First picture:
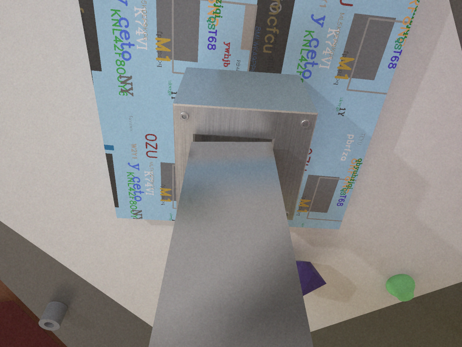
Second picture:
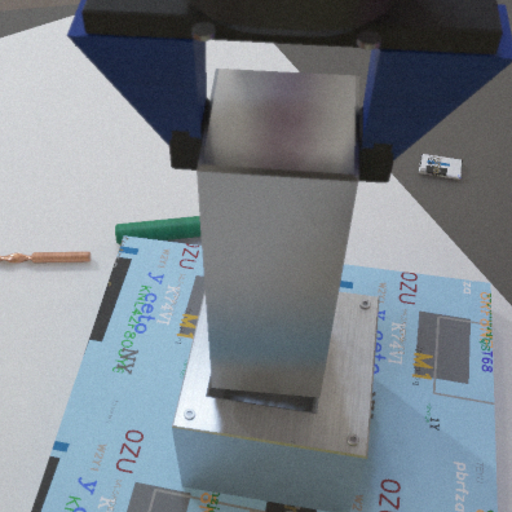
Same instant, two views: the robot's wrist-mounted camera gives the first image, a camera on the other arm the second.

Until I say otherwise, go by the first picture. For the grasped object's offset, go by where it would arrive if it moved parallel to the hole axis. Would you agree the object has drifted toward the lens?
Yes

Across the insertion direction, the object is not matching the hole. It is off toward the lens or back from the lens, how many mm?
Toward the lens, 1.1 mm.

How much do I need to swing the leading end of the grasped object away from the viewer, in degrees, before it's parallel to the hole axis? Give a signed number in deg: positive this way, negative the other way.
0

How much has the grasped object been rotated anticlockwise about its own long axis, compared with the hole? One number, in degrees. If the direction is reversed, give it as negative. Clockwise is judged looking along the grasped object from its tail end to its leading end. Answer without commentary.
+4
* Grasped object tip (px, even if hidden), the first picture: (231, 173)
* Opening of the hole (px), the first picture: (231, 170)
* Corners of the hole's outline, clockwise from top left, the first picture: (194, 135), (272, 140), (263, 200), (194, 196)
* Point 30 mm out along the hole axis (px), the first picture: (231, 206)
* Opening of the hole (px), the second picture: (268, 357)
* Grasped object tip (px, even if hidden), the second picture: (269, 348)
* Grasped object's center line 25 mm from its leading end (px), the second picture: (271, 310)
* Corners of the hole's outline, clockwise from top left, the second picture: (226, 308), (325, 321), (314, 411), (208, 395)
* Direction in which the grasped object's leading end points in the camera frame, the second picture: [0.03, 0.58, 0.81]
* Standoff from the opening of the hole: 4.7 mm
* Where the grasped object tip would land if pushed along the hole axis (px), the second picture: (269, 354)
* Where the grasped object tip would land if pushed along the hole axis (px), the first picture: (231, 168)

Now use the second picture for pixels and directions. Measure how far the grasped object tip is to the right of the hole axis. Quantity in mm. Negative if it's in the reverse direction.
+0.1

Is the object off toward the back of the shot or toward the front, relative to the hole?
Toward the back

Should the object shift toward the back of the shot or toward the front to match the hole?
Toward the front
